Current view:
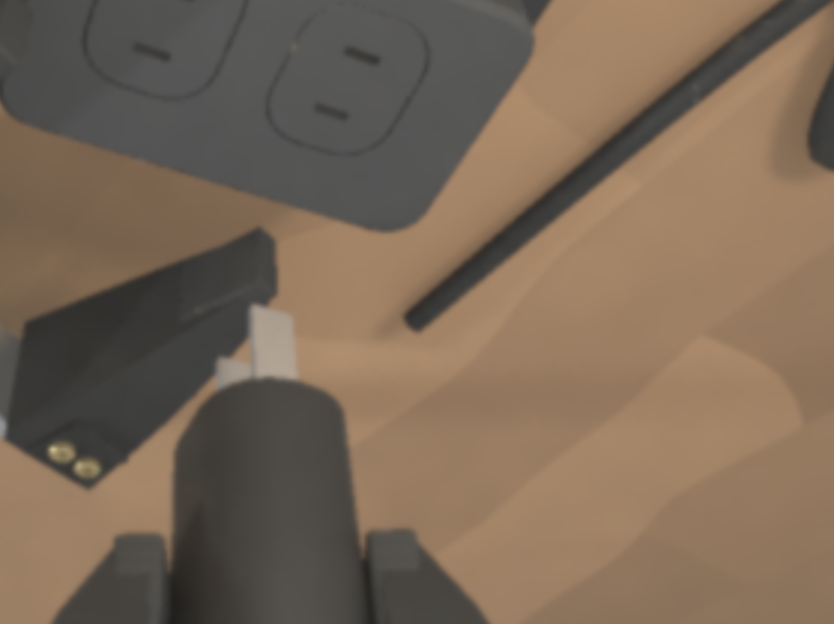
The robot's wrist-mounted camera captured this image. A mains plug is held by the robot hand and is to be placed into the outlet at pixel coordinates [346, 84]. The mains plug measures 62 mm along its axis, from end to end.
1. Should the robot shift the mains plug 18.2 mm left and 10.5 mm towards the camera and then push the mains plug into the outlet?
No. That move goes the wrong way. Tilt the mains plug's back end 2° towards the camera, pivoting on its tip. Shift the mains plug 18.2 mm right and 10.5 mm towards the camera. Then slide it straight in.
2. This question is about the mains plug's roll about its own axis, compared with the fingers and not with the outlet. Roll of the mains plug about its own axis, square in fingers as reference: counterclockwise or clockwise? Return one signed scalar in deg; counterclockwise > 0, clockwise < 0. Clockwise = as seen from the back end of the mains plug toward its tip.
-24
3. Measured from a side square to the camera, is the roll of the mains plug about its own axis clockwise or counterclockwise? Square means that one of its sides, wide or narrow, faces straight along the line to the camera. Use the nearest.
Clockwise
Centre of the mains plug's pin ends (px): [253, 337]
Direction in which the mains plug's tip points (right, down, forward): [-0.02, -0.70, 0.71]
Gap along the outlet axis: 50.3 mm
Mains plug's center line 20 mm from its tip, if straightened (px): [255, 443]
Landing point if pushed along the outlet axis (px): [249, 140]
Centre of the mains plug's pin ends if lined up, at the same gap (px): [373, 279]
